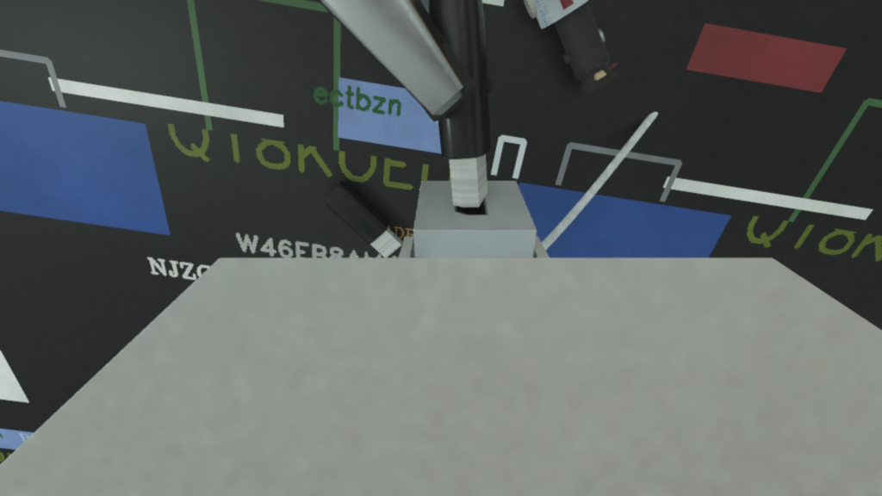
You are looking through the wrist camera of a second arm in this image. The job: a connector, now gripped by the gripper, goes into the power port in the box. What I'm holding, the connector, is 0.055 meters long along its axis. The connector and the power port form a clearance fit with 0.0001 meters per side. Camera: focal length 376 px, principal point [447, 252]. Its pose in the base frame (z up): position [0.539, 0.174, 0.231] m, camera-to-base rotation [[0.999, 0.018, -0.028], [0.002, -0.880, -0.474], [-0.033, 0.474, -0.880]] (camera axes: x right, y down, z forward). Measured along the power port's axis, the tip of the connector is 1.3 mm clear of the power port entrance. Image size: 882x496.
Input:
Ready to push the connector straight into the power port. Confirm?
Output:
No. Tilt the connector's tail end 6 degrees right and 8 degrees to the near side, pivoting on its leading end. Twist it 14 degrees counterclockwise, as seen from its tail end. Then guide it straight in.

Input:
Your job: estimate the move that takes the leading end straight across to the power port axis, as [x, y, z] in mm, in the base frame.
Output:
[0.0, 0.0, -0.1]

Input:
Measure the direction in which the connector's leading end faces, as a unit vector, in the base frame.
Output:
[0.10, -0.99, 0.09]

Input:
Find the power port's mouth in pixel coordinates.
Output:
[470, 203]

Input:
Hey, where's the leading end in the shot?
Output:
[470, 200]

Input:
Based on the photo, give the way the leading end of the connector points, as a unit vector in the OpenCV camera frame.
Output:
[0.09, 0.92, 0.39]

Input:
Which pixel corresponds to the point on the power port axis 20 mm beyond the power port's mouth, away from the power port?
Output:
[472, 140]

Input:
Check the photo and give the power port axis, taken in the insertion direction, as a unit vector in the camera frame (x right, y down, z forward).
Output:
[0.00, 0.85, 0.53]

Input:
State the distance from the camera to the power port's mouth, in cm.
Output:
12.1 cm

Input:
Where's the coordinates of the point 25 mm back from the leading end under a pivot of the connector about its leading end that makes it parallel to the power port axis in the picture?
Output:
[473, 118]

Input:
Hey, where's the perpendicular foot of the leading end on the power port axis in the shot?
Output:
[470, 200]

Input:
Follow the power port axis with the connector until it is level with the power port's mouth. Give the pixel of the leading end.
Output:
[470, 203]
